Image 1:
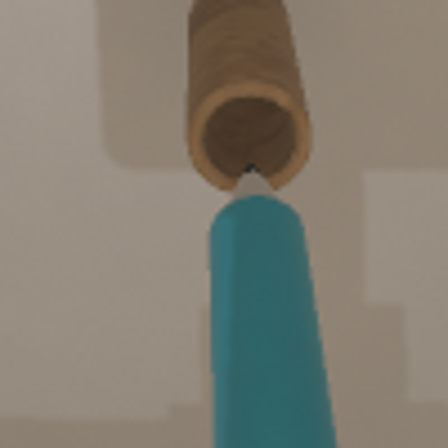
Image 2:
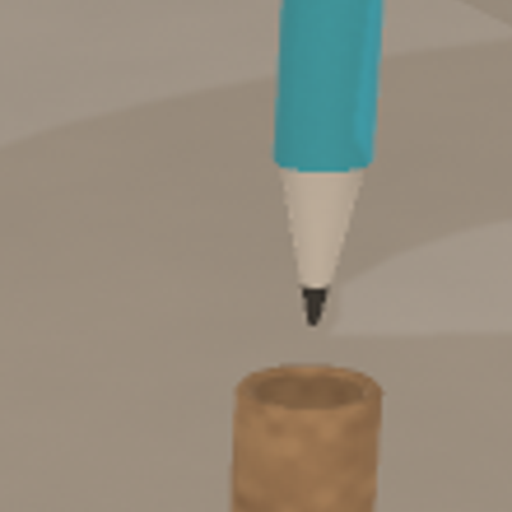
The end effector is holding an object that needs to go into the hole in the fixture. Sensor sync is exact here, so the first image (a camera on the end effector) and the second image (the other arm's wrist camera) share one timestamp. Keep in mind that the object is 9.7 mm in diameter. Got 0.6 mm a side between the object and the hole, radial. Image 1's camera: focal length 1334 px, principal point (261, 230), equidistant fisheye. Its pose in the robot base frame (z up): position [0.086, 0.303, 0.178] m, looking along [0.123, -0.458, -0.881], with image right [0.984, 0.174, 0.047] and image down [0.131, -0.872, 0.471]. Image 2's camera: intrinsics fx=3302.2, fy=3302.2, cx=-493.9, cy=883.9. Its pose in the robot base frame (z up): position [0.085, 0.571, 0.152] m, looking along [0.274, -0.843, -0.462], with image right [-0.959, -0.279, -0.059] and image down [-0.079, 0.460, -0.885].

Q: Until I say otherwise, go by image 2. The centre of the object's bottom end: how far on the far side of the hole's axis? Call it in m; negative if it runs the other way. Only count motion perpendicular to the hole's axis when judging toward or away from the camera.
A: 0.0002
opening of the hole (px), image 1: (249, 141)
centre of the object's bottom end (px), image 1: (250, 167)
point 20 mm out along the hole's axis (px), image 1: (257, 220)
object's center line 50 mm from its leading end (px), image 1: (274, 434)
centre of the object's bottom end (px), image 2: (313, 323)
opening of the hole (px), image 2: (308, 387)
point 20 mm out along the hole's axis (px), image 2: (319, 194)
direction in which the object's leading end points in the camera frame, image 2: [0.06, 0.88, 0.46]
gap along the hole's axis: 0.0066 m
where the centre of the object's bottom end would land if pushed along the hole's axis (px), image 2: (309, 386)
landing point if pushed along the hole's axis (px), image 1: (248, 143)
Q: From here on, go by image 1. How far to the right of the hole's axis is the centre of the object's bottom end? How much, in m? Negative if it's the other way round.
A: -0.0002
